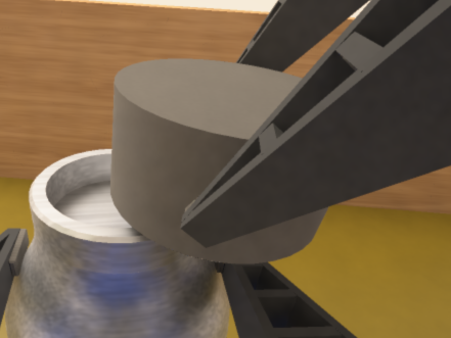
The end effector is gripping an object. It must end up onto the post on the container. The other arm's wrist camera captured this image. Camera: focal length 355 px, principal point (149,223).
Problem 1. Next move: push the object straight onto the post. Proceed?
Not yet. Swing the object's rear end 3 deg left, pivoting on its leading end. Shift the object 22 mm left and 3 mm farther from the camera. Then guide it straight on.
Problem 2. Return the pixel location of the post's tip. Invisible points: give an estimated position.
(119,184)
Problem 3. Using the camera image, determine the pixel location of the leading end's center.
(212,193)
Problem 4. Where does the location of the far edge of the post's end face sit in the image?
(130,149)
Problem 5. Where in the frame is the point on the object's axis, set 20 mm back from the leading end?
(232,109)
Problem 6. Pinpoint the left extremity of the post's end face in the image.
(37,177)
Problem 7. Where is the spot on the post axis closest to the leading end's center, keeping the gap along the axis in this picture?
(119,179)
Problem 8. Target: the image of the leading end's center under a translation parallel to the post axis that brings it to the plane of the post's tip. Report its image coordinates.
(211,199)
